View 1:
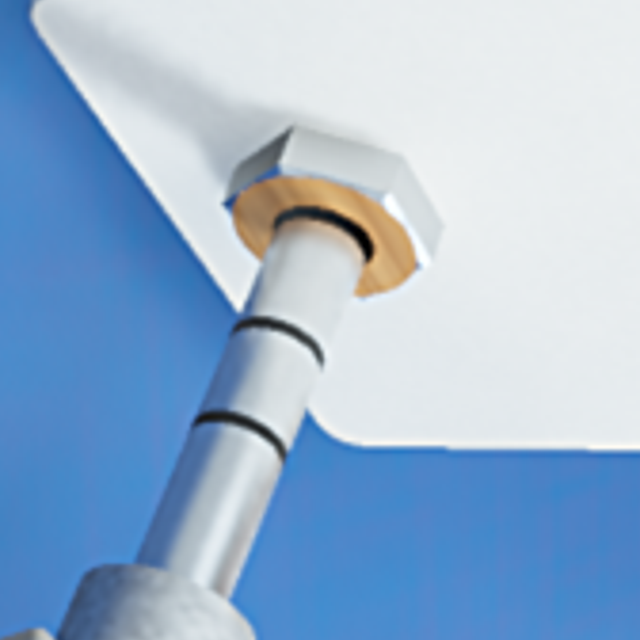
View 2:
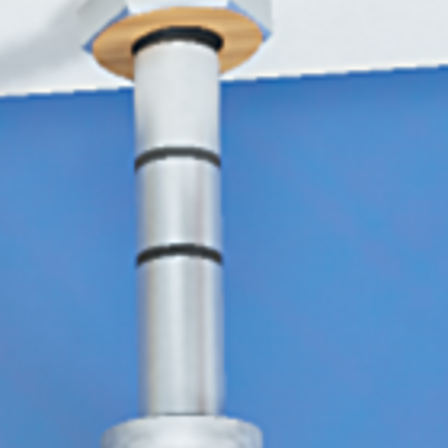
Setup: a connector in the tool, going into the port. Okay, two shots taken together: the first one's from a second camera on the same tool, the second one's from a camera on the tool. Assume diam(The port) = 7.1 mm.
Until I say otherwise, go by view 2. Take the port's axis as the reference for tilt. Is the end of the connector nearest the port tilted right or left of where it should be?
right
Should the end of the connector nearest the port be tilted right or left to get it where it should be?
left
